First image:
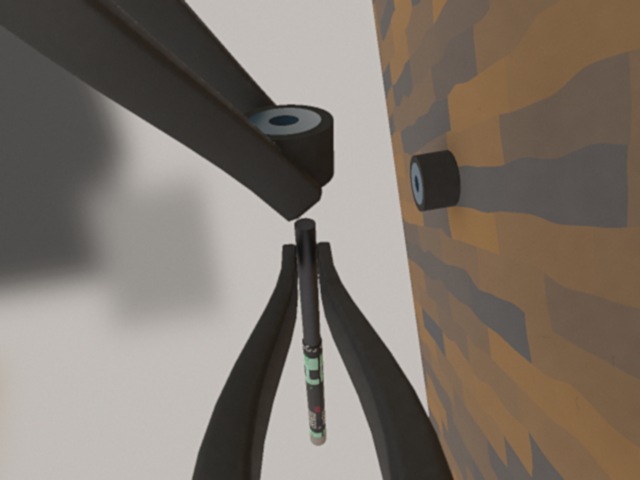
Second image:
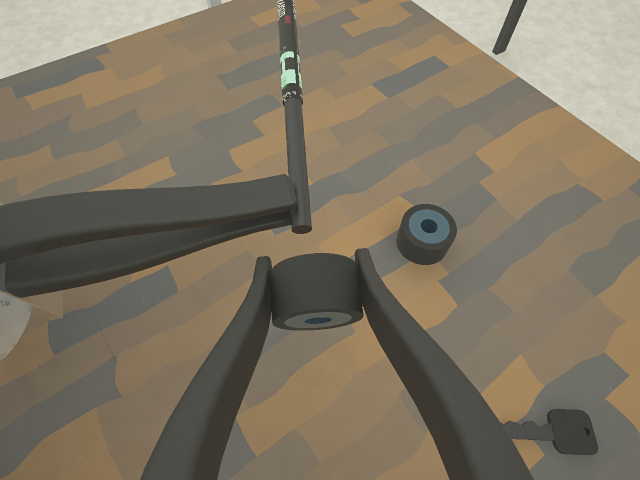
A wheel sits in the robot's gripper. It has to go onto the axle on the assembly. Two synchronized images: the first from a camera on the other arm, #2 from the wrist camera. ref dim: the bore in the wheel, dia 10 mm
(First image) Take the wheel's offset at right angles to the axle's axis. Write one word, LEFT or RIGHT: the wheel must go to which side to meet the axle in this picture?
RIGHT
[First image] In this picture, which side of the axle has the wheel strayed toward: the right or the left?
It has strayed toward the left.
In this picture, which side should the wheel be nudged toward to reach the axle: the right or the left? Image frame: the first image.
It should be nudged toward the right.
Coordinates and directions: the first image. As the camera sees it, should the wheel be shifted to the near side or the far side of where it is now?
the near side
